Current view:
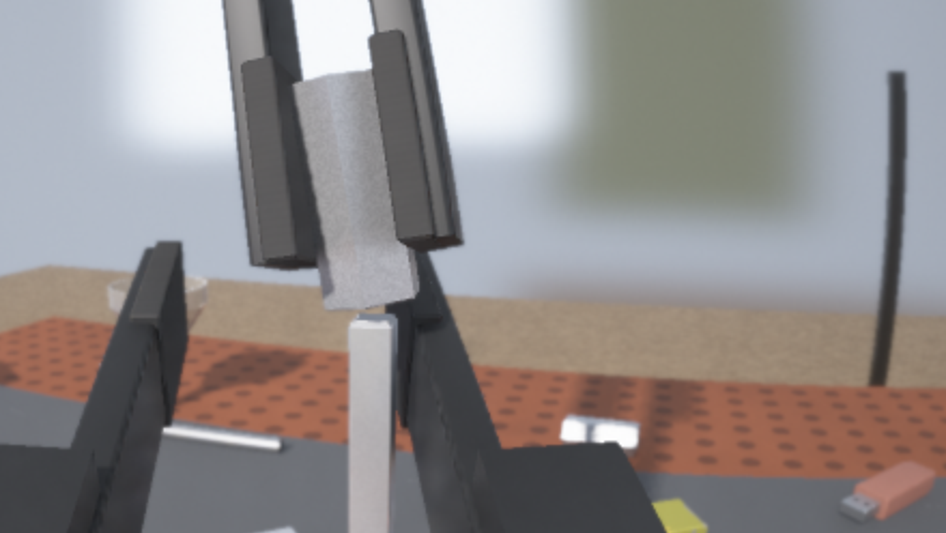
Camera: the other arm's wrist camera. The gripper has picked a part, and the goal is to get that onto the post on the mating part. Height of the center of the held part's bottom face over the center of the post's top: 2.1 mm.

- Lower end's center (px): (373, 301)
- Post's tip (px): (373, 317)
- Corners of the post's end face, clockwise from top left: (358, 312), (393, 313), (388, 322), (352, 320)
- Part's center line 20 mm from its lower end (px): (351, 166)
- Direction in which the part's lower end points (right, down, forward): [0.17, 0.99, 0.02]
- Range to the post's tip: 11.3 cm
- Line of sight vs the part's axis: 82.1°
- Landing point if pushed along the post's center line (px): (373, 315)
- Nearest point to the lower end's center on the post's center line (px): (373, 303)
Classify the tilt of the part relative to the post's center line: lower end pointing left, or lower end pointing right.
Right
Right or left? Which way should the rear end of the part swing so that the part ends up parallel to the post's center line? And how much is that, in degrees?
8.6° right
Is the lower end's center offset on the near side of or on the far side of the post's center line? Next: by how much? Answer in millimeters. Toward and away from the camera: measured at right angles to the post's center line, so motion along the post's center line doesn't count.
1.3 mm to the far side
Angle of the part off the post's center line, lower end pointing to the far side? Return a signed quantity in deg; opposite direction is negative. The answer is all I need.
-4.6
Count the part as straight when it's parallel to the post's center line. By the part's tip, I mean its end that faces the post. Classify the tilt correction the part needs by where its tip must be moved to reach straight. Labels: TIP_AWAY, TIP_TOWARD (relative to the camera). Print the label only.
TIP_AWAY
